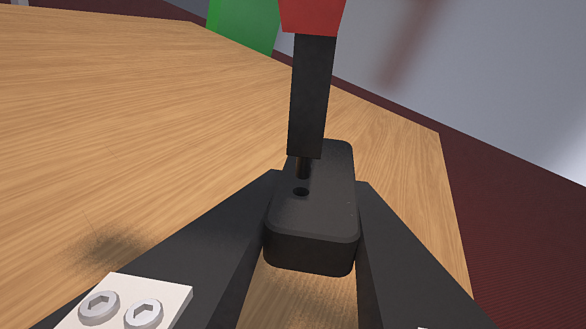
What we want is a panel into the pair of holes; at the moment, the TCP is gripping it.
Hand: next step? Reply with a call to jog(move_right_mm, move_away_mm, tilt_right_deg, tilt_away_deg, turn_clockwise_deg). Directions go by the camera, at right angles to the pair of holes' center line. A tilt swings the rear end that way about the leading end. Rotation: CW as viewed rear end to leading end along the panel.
jog(0.0, 0.0, 0, 0, 0)

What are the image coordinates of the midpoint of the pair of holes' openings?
(307, 163)

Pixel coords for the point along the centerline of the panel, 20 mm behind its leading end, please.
(313, 105)

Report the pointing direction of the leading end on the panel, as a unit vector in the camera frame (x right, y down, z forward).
[-0.07, 0.88, 0.46]

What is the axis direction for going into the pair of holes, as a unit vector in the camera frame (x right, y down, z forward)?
[-0.07, 0.88, 0.46]

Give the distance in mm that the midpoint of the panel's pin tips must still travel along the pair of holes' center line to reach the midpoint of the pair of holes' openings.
6.6 mm

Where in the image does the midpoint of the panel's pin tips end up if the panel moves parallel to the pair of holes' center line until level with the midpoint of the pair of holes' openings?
(307, 163)

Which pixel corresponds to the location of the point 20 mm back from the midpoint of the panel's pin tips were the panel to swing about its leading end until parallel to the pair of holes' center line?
(313, 105)

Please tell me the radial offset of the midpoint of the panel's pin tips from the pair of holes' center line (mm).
0.0

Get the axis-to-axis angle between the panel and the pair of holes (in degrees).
0
